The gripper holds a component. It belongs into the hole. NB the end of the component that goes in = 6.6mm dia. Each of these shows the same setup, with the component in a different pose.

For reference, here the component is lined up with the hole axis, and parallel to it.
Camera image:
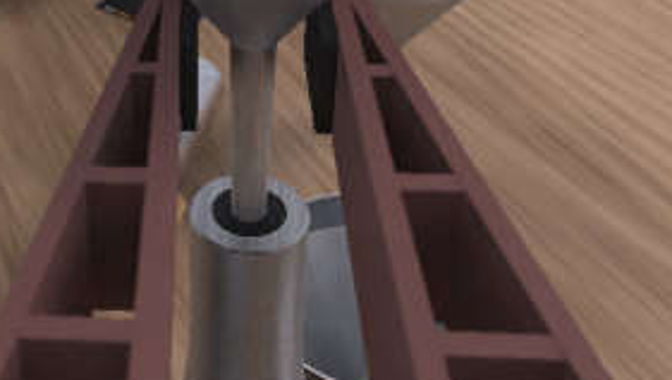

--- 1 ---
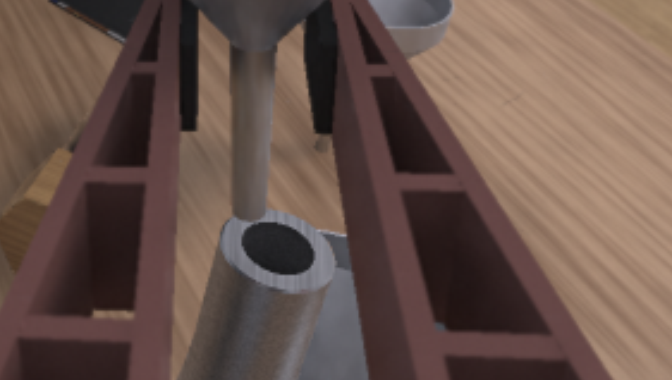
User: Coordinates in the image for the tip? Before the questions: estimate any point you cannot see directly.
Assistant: (248, 209)
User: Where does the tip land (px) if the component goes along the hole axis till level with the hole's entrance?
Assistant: (240, 241)
